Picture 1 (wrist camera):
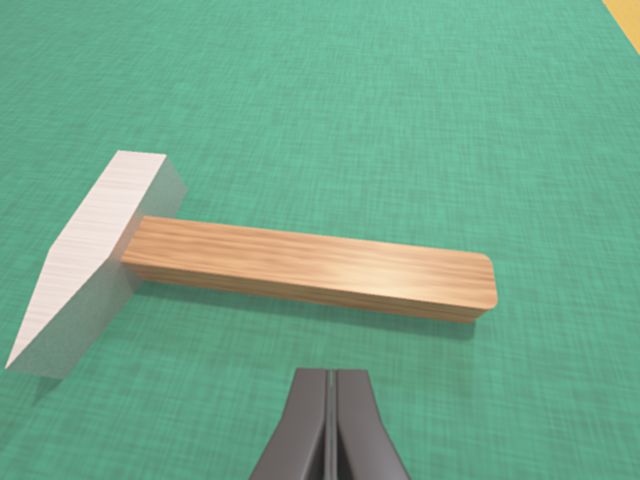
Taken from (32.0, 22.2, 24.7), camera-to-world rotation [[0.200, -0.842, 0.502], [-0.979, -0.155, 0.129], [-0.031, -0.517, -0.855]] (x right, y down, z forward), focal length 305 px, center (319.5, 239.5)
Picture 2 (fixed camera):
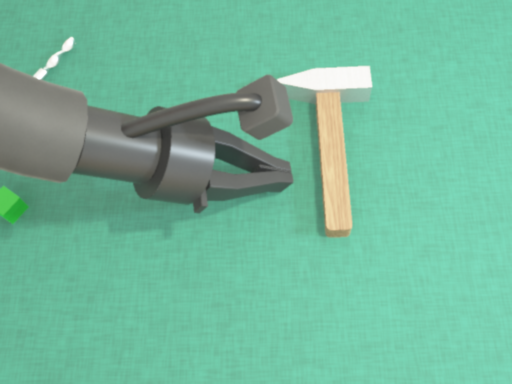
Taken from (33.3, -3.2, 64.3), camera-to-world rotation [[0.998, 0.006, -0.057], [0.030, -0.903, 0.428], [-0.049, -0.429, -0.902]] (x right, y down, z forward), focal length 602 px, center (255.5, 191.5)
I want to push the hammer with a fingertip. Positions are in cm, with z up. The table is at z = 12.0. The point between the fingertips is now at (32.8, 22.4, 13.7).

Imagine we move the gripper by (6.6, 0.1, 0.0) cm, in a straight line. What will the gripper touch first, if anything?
The hammer

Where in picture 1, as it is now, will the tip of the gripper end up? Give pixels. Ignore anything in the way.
(356, 226)

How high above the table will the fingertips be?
1.7 cm
